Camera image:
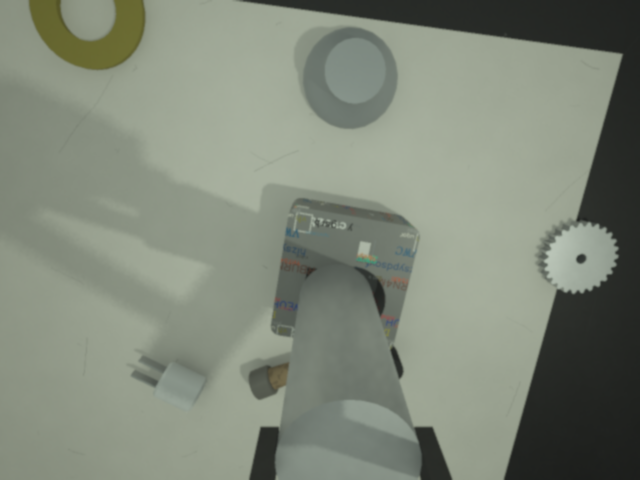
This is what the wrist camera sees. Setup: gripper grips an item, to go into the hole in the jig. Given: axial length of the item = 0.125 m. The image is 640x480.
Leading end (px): [335, 298]
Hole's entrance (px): [349, 300]
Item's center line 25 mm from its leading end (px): [337, 317]
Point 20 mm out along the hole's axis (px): [351, 315]
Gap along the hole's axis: 0.23 cm
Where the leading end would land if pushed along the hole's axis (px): [335, 297]
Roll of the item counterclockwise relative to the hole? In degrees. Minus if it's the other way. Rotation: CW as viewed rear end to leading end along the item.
10
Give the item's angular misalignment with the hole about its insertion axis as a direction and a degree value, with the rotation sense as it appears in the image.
anticlockwise 10 deg
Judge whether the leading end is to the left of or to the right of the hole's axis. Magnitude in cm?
0.74 cm left
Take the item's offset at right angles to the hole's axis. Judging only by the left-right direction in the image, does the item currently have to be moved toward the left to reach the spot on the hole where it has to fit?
No
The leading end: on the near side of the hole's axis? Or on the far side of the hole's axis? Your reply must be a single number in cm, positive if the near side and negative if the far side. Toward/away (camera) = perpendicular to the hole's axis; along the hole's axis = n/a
0.34
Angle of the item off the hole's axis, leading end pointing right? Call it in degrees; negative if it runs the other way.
1
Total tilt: 1°
